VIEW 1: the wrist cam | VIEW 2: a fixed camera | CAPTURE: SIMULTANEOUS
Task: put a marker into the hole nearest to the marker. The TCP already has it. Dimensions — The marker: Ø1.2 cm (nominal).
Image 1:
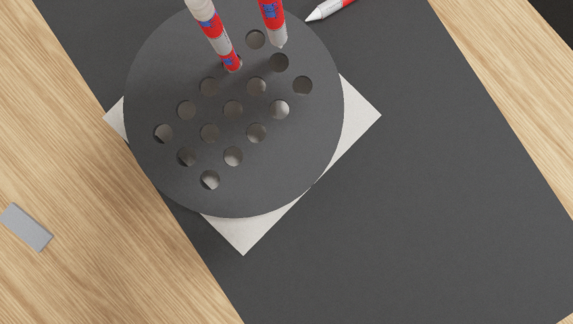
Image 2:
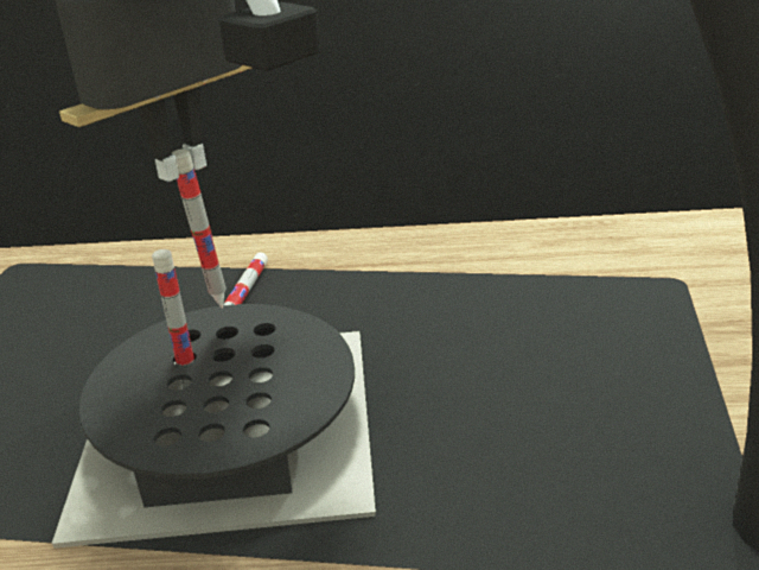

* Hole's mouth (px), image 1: (278, 62)
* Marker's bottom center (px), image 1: (280, 47)
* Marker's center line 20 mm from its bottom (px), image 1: (277, 33)
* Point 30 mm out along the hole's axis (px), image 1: (277, 45)
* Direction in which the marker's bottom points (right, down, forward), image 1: [0.08, 0.00, 1.00]
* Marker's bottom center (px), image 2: (222, 307)
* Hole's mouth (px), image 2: (227, 332)
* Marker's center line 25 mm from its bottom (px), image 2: (214, 278)
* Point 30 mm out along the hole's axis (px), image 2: (220, 296)
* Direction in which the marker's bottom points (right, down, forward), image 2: [0.10, 0.81, 0.57]
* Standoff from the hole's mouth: 18.5 mm
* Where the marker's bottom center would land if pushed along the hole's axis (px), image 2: (226, 329)
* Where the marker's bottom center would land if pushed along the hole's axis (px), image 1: (281, 58)
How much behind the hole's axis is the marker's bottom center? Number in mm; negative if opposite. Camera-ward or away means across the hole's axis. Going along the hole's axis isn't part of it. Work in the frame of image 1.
3.3
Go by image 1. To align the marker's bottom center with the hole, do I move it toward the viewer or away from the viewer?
Toward
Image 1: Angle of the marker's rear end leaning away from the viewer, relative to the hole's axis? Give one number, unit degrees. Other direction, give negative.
0
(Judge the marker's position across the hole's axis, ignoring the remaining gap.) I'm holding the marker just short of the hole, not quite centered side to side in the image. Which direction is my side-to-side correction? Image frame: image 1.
Leftward.
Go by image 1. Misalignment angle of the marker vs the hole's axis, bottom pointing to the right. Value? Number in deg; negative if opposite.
5
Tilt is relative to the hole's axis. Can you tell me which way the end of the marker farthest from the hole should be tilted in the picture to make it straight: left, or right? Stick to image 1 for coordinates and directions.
Right
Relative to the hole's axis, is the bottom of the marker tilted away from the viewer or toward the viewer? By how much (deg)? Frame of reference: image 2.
3° away
